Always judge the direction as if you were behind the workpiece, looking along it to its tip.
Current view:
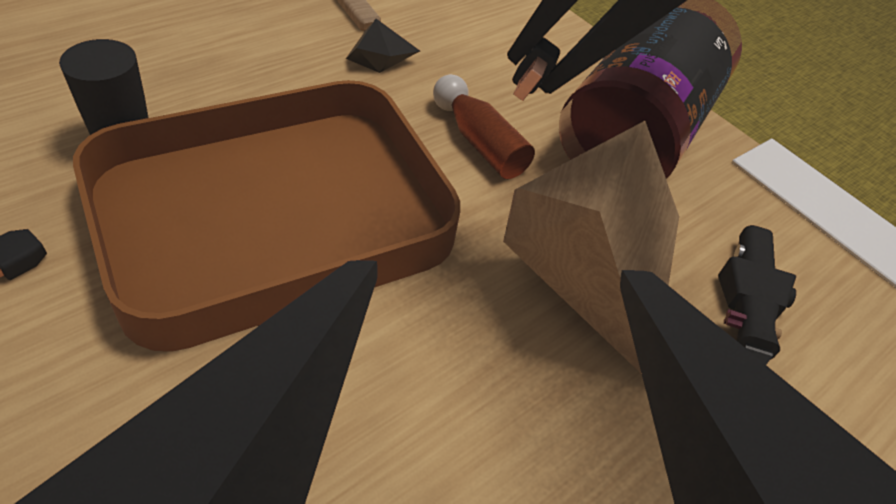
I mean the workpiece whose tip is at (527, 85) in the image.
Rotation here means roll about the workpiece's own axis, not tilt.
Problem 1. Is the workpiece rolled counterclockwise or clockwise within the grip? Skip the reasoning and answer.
clockwise
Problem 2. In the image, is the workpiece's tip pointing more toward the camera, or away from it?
toward
